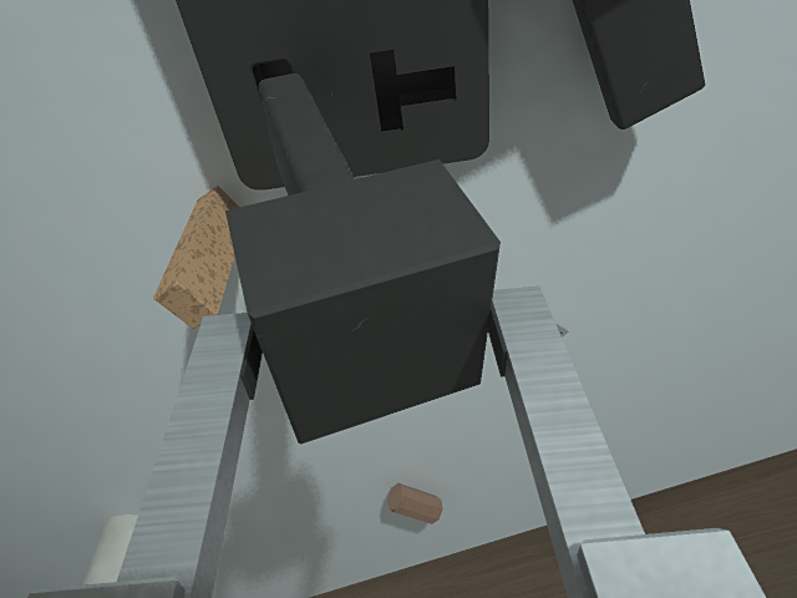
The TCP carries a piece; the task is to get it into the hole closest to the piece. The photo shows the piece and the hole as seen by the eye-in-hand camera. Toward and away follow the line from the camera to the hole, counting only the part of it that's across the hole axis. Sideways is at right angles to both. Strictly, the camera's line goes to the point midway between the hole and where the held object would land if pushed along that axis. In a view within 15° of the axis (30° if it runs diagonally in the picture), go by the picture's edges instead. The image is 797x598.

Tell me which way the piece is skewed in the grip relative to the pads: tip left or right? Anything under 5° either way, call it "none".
Left
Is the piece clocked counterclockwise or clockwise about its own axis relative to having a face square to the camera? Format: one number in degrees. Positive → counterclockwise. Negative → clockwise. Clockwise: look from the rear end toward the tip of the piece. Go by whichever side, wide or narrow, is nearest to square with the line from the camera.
-10
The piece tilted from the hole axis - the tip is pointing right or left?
Left
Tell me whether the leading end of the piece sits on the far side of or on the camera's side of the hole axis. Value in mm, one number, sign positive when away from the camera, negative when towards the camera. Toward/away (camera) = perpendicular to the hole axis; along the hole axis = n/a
-8
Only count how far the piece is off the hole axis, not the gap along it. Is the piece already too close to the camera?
Yes
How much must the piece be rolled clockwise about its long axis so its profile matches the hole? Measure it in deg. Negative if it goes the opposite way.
-3
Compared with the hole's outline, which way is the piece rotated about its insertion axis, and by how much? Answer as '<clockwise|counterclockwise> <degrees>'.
clockwise 3
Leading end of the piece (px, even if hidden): [289, 125]
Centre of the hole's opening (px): [282, 109]
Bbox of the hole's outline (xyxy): [249, 60, 310, 154]
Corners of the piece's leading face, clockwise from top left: [259, 81], [299, 73], [315, 163], [280, 171]
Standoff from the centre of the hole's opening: 33 mm
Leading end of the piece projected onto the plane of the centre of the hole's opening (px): [296, 95]
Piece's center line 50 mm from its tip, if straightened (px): [274, 187]
